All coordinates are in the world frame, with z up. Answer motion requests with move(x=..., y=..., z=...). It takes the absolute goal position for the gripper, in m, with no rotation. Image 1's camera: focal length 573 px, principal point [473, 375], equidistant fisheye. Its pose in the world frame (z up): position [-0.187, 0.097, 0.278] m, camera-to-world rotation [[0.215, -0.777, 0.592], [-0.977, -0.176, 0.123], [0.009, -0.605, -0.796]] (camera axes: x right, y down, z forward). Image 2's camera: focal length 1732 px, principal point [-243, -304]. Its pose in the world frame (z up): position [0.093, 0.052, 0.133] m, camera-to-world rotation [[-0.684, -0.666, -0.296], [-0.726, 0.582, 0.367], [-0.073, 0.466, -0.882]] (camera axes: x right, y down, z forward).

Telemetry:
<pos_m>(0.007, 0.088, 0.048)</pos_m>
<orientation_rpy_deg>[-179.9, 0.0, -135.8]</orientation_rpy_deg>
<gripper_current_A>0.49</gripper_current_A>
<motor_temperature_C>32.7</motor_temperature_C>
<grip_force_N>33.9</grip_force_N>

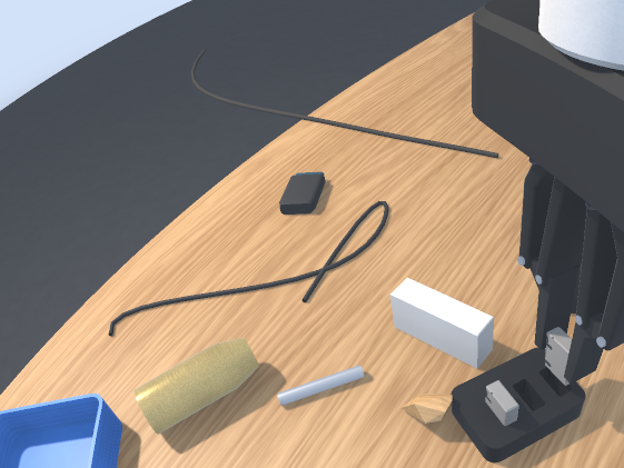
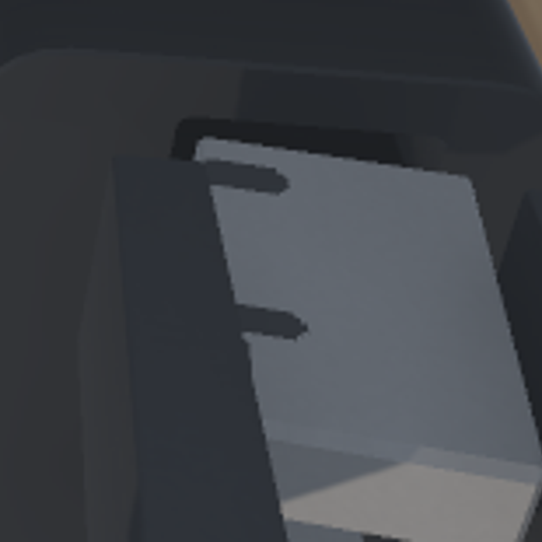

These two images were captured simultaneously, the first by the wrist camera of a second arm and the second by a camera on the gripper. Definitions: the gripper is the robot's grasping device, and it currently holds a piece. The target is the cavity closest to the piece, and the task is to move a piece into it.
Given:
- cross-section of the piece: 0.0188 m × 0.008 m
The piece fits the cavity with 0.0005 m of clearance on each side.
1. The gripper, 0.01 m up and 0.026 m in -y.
move(x=0.007, y=0.062, z=0.058)
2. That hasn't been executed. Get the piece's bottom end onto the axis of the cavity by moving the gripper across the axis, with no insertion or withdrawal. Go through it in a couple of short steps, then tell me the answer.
Now at (0.007, 0.088, 0.048)
Move by (-0.002, 0.002, 0.000)
x: 0.007 - 0.002 = 0.005
y: 0.088 + 0.002 = 0.090
z: 0.048 + 0.000 = 0.048
Answer: move(x=0.005, y=0.090, z=0.048)
